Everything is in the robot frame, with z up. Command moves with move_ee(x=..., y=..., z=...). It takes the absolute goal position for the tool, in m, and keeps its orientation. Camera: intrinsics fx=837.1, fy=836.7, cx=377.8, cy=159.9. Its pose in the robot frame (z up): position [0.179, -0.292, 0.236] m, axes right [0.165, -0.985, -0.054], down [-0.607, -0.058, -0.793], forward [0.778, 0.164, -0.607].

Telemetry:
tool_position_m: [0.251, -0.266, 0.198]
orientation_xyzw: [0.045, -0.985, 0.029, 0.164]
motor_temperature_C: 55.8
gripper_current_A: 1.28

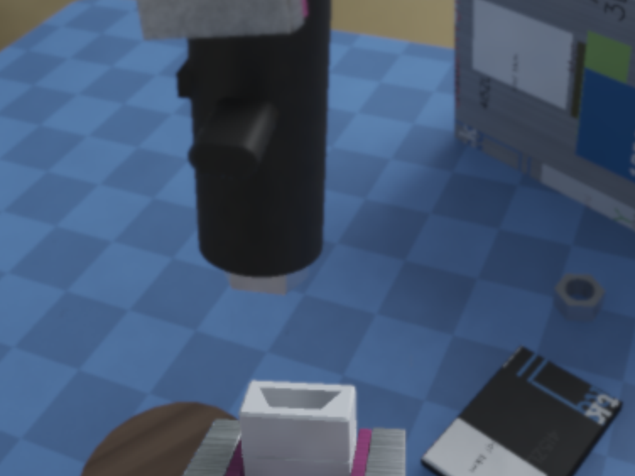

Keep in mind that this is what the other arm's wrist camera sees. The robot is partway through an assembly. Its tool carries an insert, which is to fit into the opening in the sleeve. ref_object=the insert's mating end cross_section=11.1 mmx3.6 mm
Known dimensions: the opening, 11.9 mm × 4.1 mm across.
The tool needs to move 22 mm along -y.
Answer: move_ee(x=0.251, y=-0.288, z=0.198)

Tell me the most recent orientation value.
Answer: [0.045, -0.985, 0.029, 0.164]

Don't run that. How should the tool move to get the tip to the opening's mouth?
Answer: move_ee(x=0.250, y=-0.268, z=0.176)
